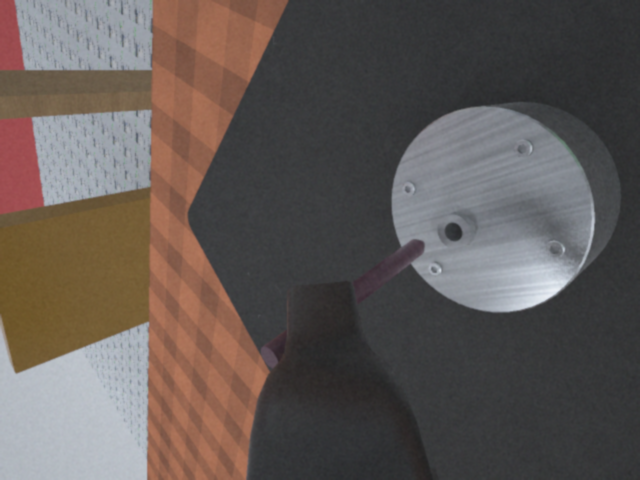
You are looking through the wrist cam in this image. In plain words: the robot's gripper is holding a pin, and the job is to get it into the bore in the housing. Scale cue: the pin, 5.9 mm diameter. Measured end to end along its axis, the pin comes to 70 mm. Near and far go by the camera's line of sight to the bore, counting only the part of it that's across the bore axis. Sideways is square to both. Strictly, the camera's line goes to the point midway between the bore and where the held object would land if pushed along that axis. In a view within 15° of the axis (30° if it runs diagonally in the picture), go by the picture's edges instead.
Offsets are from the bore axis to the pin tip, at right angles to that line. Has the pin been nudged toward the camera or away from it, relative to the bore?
Away from it
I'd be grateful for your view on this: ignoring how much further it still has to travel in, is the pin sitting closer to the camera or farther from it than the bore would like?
farther
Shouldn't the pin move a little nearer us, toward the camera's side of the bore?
Yes
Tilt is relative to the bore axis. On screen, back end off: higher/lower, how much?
Lower, 7°
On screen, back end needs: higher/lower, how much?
Higher, 7°
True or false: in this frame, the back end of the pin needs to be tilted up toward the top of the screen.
True
